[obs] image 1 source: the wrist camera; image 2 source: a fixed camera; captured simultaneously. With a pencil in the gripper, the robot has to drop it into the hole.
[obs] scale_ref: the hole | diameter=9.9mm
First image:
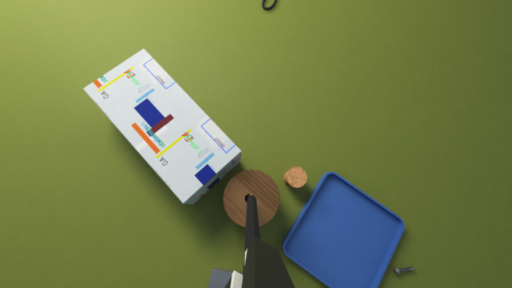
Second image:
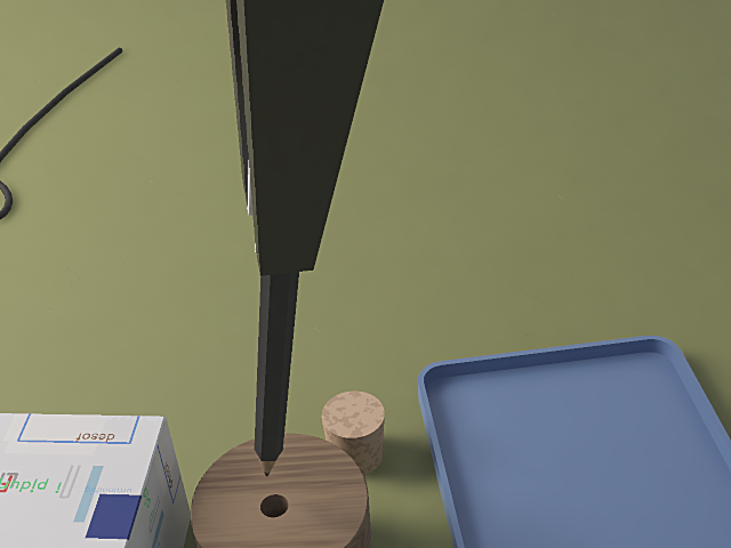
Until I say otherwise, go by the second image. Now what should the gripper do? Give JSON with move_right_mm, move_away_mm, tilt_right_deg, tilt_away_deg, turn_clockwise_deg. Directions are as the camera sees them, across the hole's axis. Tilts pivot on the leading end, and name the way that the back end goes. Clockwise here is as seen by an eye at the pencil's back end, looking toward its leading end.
{"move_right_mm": 0.8, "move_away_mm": -4.5, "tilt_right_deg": -6, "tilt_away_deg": 16, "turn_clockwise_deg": 0}
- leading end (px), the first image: (251, 194)
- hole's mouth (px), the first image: (249, 198)
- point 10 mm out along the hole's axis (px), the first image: (249, 198)
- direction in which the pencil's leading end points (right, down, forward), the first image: [-0.03, -0.03, 1.00]
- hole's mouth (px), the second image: (274, 505)
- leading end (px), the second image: (266, 475)
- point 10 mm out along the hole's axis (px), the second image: (271, 487)
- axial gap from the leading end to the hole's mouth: 11.4 mm
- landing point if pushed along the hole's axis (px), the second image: (270, 496)
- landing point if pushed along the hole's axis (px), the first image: (250, 194)
